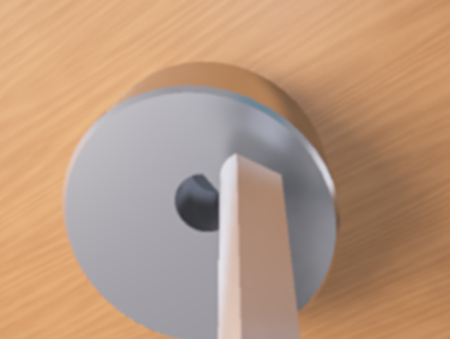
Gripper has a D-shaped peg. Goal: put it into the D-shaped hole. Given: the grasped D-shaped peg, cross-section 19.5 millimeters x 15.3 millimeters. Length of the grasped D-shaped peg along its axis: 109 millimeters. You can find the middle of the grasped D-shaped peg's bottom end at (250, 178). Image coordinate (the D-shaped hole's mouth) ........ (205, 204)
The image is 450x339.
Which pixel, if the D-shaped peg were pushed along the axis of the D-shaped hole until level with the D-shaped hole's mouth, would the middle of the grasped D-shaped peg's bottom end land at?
(252, 164)
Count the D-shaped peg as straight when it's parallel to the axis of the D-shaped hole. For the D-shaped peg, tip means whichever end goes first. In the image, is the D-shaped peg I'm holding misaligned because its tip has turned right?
No
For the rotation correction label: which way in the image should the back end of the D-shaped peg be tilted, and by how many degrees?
Left, 6.5°
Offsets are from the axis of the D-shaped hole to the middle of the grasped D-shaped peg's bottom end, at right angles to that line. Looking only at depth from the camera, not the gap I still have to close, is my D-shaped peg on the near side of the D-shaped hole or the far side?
It's on the near side.
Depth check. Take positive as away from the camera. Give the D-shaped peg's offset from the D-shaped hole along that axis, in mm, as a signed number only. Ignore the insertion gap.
-17.6
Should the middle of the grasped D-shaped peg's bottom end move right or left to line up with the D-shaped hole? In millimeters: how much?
Left, 13.4 mm
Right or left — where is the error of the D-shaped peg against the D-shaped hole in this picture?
Right
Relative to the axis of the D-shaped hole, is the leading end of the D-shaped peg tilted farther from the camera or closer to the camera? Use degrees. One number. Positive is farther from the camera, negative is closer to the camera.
-13.0
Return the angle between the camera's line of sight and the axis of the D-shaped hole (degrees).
24.1 deg
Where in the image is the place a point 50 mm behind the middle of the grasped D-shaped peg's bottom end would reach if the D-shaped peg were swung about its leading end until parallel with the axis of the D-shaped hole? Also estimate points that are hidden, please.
(243, 254)
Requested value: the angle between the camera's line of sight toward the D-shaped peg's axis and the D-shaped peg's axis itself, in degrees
34.3 deg
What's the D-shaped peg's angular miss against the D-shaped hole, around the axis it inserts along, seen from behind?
22.2 degrees counterclockwise
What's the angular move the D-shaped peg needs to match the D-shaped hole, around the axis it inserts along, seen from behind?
22.2 degrees clockwise
